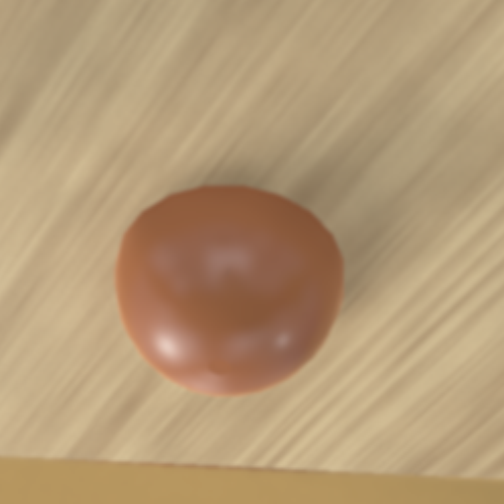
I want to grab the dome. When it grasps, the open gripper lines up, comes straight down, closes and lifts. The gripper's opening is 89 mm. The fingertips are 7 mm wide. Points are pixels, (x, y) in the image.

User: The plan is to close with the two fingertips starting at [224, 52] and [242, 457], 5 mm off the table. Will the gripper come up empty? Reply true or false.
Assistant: false
